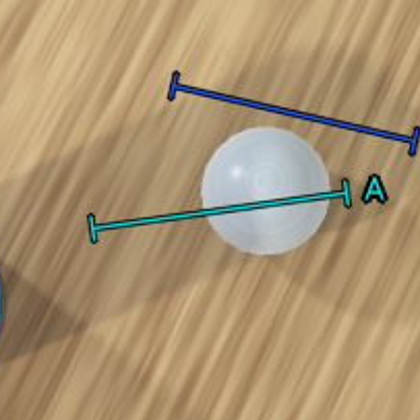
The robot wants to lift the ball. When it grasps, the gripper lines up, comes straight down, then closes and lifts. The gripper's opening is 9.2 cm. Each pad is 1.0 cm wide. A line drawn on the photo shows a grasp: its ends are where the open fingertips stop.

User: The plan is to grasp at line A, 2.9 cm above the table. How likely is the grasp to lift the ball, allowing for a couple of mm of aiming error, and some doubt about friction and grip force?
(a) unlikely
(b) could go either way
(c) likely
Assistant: c
